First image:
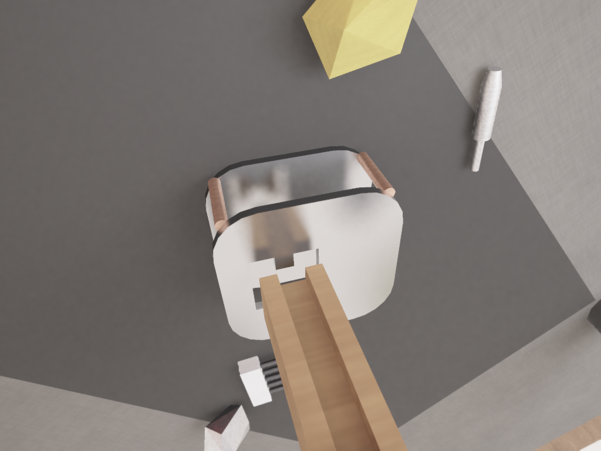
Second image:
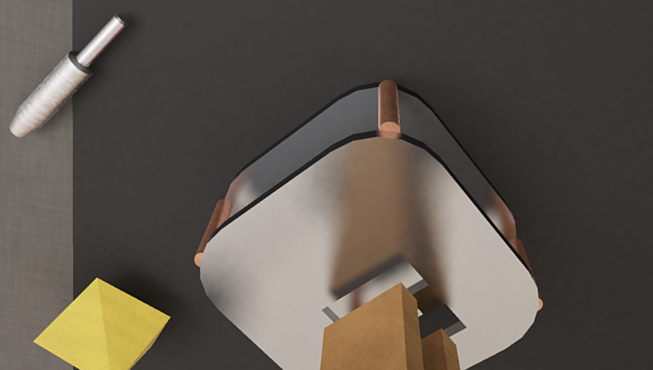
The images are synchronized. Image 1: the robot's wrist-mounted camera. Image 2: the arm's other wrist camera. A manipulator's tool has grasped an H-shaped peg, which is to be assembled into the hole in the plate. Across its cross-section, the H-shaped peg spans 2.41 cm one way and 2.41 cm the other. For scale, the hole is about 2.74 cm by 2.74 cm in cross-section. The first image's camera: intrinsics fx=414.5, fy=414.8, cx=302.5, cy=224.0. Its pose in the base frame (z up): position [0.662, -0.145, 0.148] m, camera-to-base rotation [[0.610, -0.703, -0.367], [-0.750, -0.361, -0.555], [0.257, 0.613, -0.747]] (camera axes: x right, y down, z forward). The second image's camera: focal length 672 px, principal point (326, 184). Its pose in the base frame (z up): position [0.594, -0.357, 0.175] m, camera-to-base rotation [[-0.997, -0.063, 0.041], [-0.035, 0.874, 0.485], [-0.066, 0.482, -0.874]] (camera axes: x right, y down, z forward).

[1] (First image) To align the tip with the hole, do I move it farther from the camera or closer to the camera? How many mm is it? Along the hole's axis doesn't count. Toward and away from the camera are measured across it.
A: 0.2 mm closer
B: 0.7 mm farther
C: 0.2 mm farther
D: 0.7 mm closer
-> B
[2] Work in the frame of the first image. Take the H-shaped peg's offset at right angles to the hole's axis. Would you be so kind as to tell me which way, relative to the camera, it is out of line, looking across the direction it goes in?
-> Toward the camera
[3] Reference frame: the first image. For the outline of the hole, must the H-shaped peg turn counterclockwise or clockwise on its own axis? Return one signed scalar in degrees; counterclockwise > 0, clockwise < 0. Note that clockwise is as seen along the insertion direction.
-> 1
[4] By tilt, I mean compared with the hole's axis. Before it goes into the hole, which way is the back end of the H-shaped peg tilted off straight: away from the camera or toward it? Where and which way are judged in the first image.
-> The back end is tilted 2° away from the camera.
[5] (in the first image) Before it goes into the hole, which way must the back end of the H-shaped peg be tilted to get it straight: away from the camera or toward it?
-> The back end must be tilted 2° toward the camera.
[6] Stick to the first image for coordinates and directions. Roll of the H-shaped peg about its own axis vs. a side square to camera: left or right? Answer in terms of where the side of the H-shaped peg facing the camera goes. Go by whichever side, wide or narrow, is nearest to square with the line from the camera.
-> Right
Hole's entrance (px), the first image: (286, 280)
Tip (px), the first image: (292, 291)
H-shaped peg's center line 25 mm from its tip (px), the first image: (311, 346)
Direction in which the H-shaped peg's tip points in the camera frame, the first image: [-0.29, -0.63, 0.72]
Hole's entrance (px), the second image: (394, 318)
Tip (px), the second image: (390, 336)
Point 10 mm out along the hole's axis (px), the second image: (394, 344)
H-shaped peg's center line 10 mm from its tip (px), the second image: (391, 363)
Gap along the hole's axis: 7.1 mm
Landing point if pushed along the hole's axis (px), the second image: (389, 318)
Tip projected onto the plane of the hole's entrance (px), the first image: (288, 278)
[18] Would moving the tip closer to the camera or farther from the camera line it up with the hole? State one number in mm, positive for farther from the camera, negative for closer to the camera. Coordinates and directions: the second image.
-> 0.1
